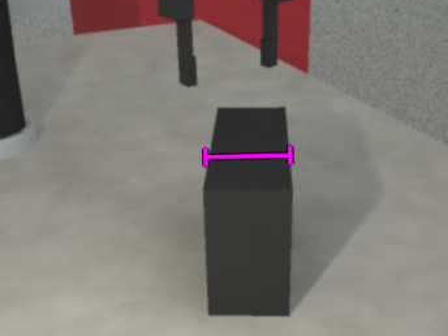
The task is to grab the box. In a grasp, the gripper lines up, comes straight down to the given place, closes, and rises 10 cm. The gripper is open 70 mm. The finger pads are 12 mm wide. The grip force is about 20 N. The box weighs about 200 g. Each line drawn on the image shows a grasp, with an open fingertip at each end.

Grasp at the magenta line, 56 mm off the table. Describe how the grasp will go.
It's held firmly, and lifts cleanly.
